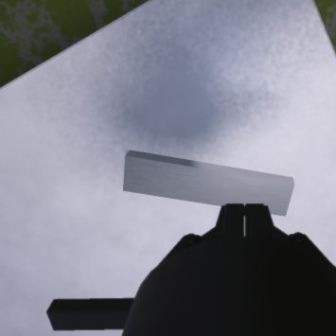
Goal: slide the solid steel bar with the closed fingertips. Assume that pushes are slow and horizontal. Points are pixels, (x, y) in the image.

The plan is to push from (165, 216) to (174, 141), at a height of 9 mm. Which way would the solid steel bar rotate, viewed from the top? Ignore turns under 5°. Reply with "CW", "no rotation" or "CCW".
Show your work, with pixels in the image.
In the image, it goes mostly up.
The center of mass is at (209, 183).
The push's line passes left of the center of mass.
Pushing up, left of the center of mass, turns it clockwise.
Answer: CW
